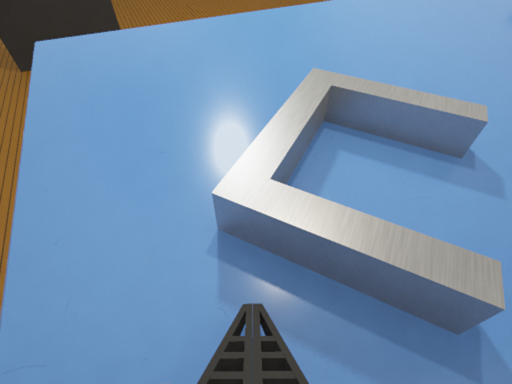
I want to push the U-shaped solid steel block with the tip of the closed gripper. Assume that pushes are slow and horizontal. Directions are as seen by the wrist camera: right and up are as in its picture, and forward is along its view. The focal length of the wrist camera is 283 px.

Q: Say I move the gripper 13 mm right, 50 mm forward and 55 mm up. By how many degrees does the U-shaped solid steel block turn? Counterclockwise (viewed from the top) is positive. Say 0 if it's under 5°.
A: -9

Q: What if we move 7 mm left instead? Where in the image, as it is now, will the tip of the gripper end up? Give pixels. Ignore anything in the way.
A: [237, 308]
